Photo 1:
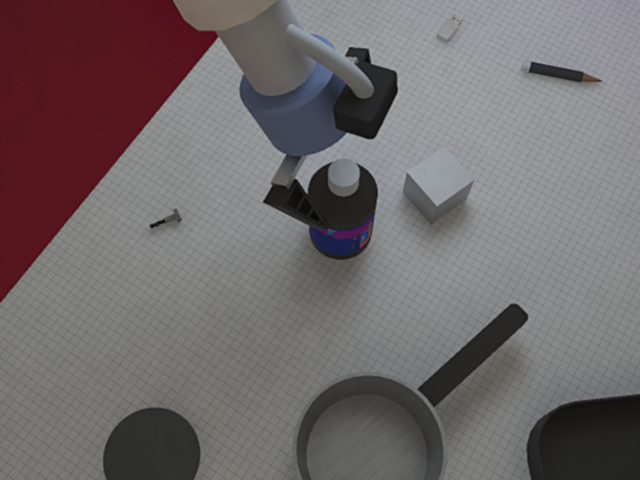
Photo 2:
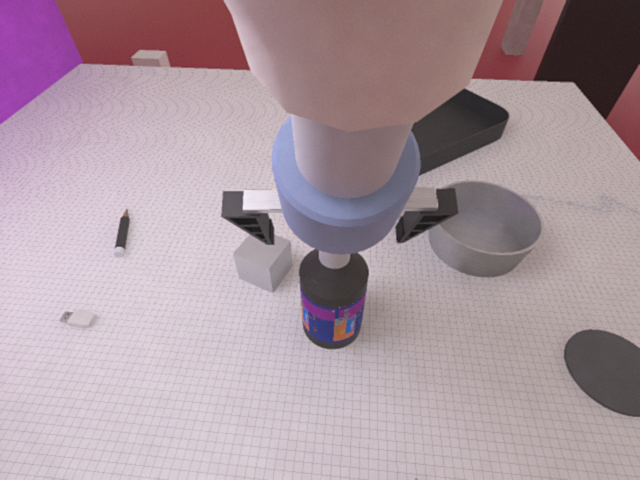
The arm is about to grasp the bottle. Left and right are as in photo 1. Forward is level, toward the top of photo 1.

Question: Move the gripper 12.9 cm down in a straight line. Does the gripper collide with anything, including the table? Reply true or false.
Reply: true
